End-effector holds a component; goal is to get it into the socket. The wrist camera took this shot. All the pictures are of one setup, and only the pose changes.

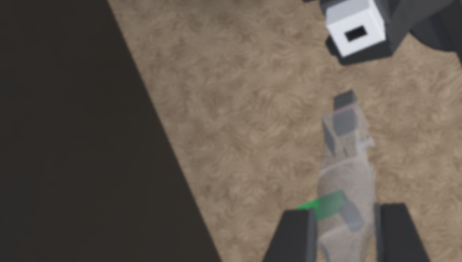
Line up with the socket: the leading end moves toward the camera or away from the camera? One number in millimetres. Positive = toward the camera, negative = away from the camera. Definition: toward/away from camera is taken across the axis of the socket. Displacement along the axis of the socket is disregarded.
+0.7
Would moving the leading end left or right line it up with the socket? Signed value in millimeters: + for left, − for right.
-2.8
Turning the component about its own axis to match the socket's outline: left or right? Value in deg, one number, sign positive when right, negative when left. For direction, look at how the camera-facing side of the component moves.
+1
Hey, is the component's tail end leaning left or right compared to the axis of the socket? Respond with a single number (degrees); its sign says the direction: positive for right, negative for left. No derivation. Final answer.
0
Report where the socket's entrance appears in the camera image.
(355, 33)

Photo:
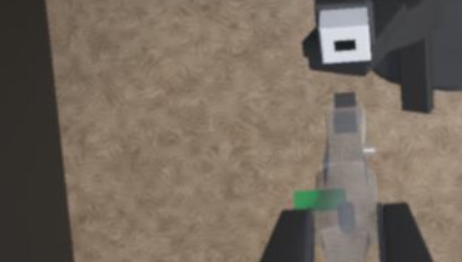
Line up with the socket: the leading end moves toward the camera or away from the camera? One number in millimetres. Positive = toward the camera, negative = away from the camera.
0.0
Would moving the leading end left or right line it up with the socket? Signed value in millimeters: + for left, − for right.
0.0
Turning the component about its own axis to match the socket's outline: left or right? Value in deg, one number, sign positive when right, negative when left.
0
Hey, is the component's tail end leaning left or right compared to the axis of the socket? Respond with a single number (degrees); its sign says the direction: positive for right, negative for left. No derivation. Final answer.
0
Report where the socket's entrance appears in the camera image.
(345, 45)

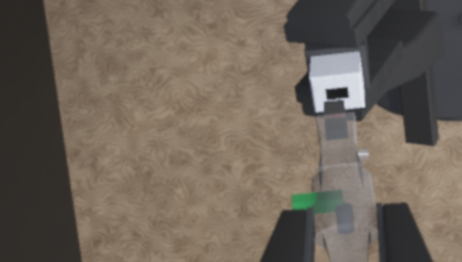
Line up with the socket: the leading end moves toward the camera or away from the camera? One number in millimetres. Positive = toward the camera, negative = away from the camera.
-4.2
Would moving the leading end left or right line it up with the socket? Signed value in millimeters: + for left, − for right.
-0.7
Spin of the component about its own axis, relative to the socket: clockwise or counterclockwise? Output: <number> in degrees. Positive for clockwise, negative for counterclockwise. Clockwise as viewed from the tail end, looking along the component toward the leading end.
+2
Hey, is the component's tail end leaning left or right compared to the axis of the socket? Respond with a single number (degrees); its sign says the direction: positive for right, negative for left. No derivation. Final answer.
+3
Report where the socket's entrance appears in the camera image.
(337, 93)

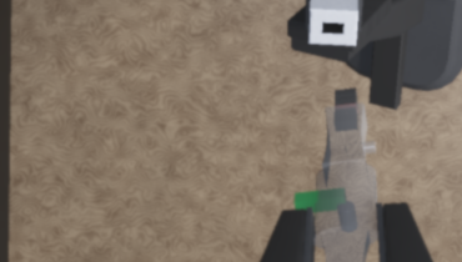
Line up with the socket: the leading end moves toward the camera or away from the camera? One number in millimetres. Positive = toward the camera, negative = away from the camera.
+1.8
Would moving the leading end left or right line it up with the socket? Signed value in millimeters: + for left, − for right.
+3.2
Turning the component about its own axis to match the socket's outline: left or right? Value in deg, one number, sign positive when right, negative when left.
+11
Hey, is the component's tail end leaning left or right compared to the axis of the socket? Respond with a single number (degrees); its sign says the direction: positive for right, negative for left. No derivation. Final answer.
0
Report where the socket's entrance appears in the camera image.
(333, 28)
